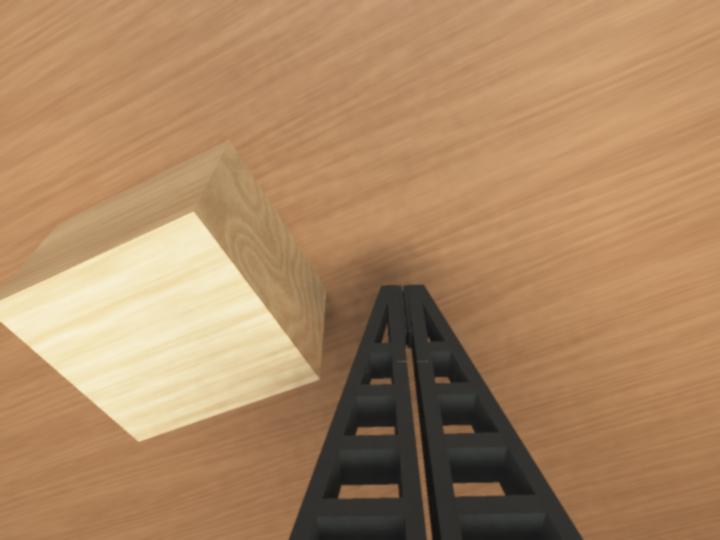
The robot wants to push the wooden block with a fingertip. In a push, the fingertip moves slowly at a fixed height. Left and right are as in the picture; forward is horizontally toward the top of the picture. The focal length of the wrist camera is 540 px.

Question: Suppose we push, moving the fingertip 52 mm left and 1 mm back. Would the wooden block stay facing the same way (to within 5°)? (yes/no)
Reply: no

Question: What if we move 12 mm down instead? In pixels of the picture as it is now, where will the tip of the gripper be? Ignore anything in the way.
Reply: [399, 269]

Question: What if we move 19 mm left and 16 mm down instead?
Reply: [333, 261]

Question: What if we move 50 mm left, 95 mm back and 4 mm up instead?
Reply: [255, 502]

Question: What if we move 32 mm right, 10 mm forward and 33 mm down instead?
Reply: [497, 203]
